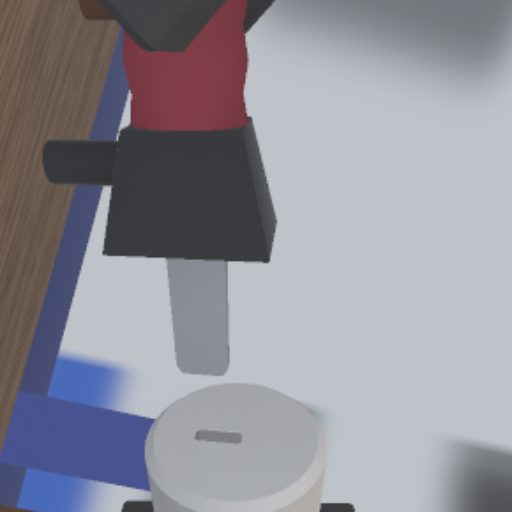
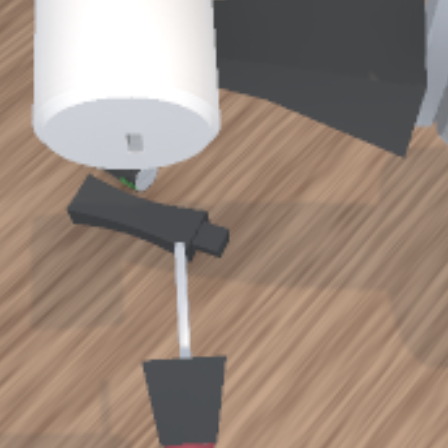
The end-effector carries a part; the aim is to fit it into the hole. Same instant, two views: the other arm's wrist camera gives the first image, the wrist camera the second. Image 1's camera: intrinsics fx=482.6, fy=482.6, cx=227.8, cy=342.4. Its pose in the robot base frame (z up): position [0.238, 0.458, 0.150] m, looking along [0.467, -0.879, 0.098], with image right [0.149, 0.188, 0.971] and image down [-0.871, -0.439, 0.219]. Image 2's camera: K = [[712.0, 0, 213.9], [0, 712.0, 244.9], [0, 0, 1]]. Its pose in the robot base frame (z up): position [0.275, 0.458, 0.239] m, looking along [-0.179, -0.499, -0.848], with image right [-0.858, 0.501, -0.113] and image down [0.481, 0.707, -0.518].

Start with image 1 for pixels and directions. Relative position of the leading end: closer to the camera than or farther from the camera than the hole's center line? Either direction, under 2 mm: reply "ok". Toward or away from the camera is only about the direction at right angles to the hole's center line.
Closer
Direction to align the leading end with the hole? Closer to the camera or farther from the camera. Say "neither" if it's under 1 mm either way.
Farther
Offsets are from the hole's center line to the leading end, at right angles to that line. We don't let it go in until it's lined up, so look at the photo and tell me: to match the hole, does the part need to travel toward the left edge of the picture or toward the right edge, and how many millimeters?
Toward the right edge, 1.5 mm
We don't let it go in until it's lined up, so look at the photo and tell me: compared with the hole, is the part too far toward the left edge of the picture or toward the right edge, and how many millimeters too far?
Toward the left edge, 1.5 mm
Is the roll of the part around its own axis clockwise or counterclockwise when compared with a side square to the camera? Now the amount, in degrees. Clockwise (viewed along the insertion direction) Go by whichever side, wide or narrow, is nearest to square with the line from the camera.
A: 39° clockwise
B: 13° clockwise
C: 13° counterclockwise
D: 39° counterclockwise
B
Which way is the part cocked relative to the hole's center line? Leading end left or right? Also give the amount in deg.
0°
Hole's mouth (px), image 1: (218, 436)
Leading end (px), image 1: (203, 372)
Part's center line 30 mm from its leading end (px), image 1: (186, 87)
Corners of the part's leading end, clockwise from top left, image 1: (184, 367), (224, 370), (223, 376), (182, 373)
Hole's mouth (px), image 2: (135, 144)
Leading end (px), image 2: (180, 247)
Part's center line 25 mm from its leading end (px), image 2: (189, 427)
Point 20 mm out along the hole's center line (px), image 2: (138, 274)
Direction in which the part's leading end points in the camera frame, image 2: [-0.06, -0.95, 0.29]
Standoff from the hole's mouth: 16.3 mm
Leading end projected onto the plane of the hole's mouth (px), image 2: (175, 142)
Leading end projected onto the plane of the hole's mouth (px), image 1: (209, 466)
